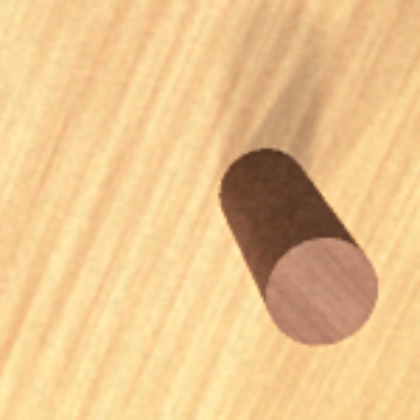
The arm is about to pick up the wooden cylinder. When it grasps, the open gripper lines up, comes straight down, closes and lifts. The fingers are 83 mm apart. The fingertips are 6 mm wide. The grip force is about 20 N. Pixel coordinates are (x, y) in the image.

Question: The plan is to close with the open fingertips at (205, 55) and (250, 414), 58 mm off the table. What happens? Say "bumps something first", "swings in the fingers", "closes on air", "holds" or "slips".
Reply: slips
